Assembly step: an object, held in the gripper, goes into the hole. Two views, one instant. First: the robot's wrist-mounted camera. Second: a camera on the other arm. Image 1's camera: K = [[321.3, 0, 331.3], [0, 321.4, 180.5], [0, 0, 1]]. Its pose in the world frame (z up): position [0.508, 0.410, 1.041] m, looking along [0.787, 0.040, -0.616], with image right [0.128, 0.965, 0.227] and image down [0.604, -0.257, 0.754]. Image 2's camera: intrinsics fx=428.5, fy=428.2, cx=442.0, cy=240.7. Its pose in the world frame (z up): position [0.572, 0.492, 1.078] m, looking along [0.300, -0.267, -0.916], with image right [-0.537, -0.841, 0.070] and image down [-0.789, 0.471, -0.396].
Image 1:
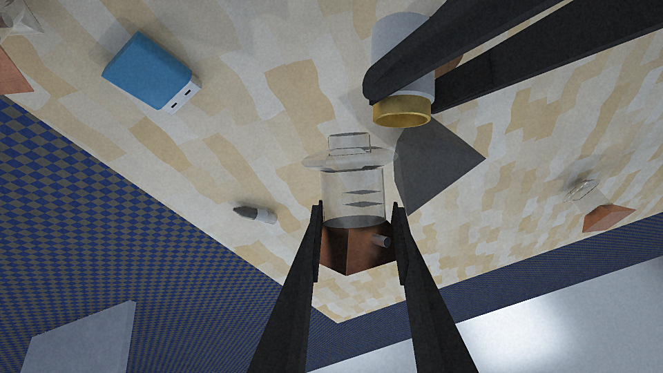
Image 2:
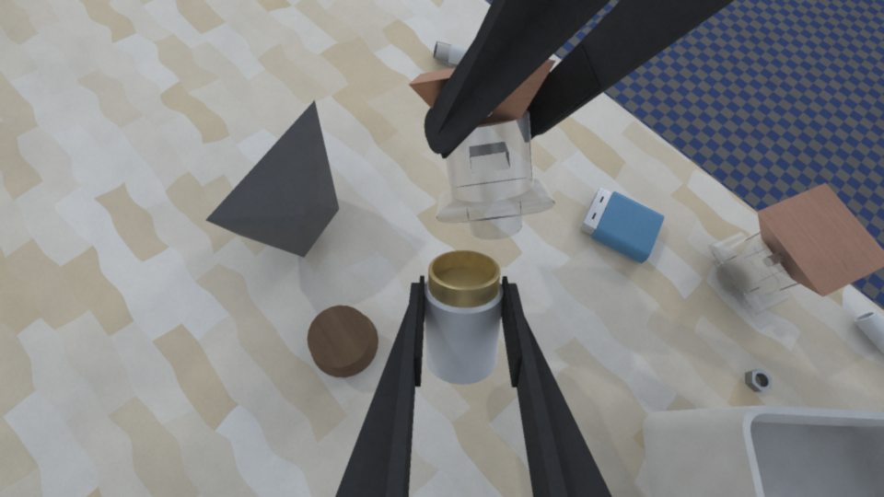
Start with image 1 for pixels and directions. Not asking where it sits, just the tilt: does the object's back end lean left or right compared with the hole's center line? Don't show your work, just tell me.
right

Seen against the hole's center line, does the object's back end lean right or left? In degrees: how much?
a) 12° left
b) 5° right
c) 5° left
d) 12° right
b

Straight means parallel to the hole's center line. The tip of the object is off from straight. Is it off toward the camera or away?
toward

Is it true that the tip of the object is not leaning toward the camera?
No

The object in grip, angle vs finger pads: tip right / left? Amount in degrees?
5° left

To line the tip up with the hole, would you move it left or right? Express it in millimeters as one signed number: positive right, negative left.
+23

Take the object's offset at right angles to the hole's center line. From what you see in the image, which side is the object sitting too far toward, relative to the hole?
The left

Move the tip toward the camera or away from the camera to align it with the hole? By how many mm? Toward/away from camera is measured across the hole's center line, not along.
10 mm toward
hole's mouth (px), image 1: (401, 121)
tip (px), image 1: (348, 134)
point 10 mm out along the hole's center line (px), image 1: (401, 144)
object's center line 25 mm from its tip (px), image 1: (352, 187)
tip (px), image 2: (496, 228)
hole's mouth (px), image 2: (464, 267)
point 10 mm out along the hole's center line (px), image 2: (465, 242)
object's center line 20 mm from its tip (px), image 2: (490, 178)
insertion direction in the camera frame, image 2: [-0.01, 0.87, 0.49]
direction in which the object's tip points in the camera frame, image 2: [0.15, 0.90, 0.42]
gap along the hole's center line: 3 mm
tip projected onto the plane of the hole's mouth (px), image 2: (495, 237)
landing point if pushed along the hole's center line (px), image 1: (348, 127)

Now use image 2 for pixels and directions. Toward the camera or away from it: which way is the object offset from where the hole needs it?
Away

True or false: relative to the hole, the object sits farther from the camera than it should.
True

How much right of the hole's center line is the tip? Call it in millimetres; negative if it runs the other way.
+10

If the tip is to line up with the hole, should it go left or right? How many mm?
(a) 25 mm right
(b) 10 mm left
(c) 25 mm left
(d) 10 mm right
b
